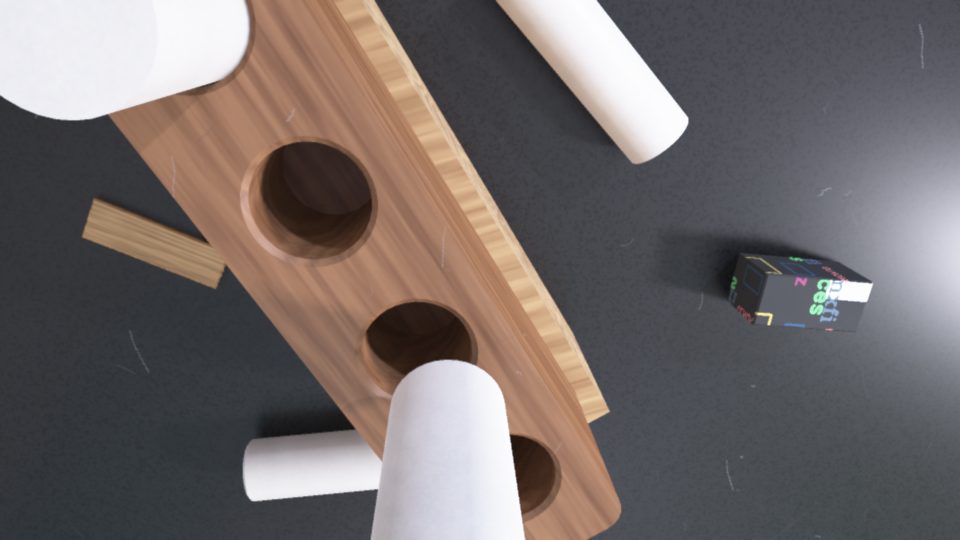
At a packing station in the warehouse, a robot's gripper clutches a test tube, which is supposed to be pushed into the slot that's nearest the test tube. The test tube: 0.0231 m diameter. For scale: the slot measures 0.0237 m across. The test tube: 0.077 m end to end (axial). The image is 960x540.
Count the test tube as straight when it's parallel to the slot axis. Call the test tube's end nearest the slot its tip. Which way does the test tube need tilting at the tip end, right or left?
Left
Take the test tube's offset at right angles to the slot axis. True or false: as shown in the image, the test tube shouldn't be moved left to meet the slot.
False
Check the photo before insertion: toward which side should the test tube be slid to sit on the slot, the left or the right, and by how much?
The left, 6.1 mm
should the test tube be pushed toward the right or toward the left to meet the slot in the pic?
toward the left
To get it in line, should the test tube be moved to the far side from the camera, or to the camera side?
To the camera side, 7.1 mm.
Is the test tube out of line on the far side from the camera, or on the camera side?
On the far side from the camera, 7.1 mm.
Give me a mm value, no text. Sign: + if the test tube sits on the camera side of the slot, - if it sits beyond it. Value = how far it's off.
-7.1
